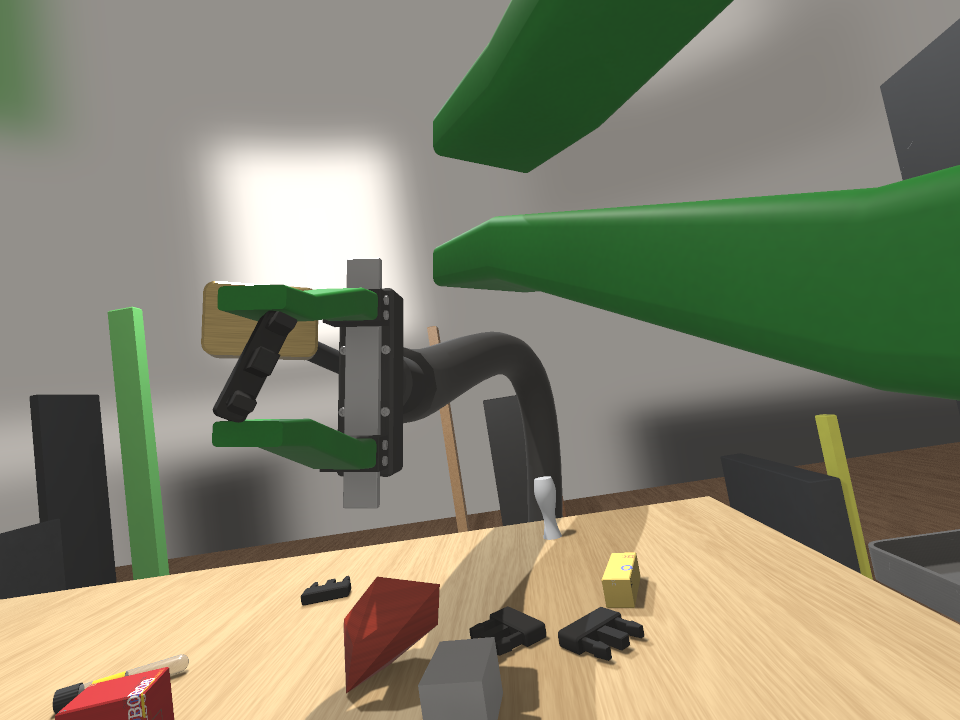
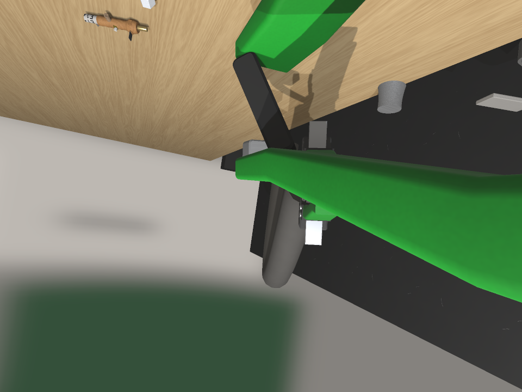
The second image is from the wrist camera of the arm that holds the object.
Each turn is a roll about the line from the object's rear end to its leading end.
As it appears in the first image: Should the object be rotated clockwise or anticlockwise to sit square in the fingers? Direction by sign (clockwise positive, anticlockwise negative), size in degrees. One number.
-23

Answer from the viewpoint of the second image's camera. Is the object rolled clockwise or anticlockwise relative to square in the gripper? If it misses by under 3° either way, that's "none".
Anticlockwise
